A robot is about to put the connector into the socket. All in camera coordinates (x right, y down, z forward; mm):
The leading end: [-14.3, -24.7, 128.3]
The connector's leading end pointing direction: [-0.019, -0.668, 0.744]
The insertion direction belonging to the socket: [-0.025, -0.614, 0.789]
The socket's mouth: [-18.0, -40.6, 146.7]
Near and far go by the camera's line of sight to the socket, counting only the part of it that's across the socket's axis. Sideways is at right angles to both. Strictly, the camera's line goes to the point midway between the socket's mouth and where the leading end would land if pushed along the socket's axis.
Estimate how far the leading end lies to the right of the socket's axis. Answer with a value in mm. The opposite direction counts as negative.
3.4
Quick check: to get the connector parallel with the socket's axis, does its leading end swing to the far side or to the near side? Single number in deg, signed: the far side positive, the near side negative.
4
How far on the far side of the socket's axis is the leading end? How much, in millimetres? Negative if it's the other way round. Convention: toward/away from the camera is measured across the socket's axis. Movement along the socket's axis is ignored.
0.6
